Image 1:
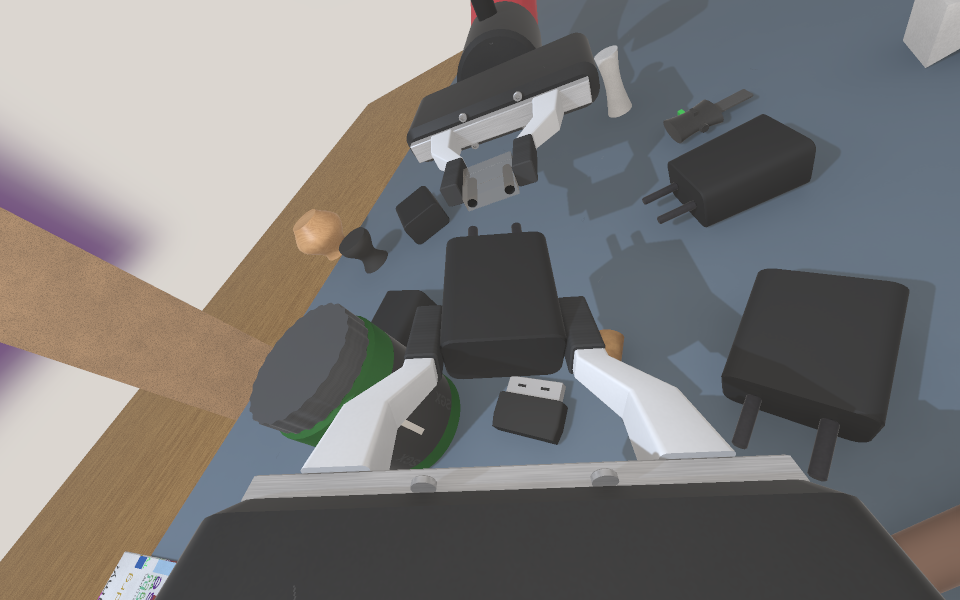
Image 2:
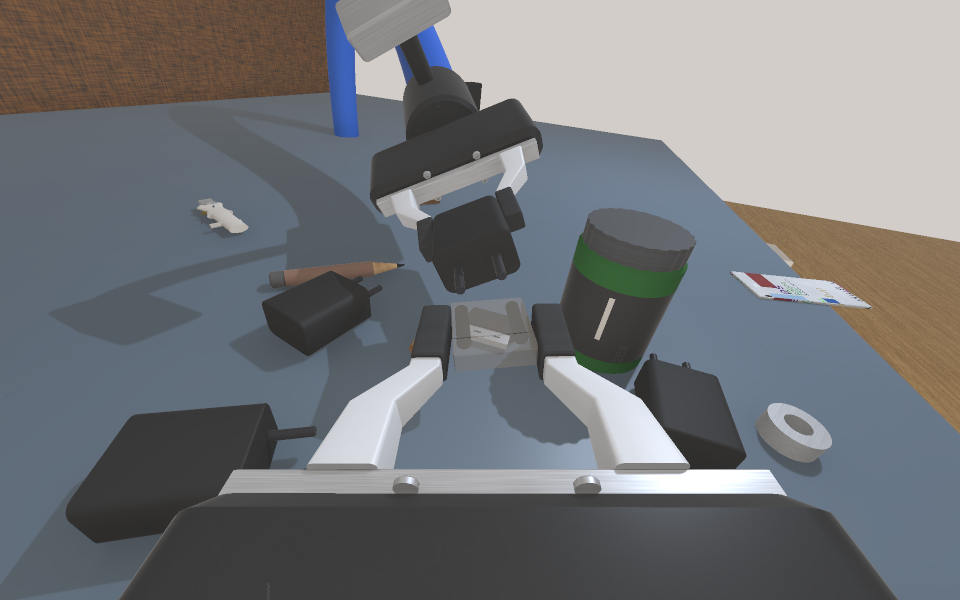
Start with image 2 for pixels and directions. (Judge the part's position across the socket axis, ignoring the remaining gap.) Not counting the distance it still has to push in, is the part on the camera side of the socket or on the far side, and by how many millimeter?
On the far side, 2 mm.

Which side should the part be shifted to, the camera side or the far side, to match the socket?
The camera side, 2 mm.

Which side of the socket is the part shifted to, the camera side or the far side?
The far side, 2 mm.
